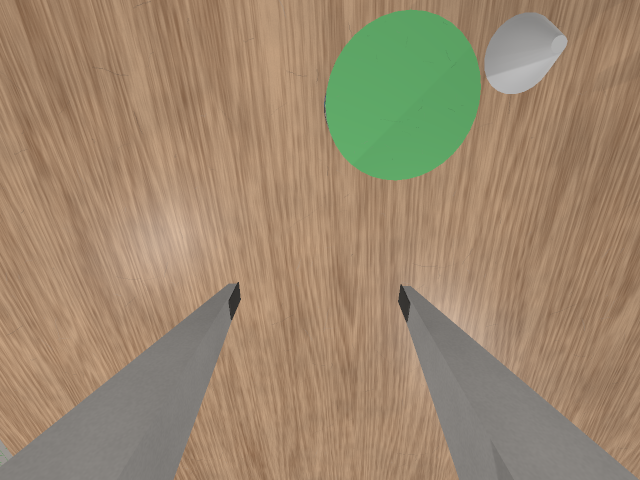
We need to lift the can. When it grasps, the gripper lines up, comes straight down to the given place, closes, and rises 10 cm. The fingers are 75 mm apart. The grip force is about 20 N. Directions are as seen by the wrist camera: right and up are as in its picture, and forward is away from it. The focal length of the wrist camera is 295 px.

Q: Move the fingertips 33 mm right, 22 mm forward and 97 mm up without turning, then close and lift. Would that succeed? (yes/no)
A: yes
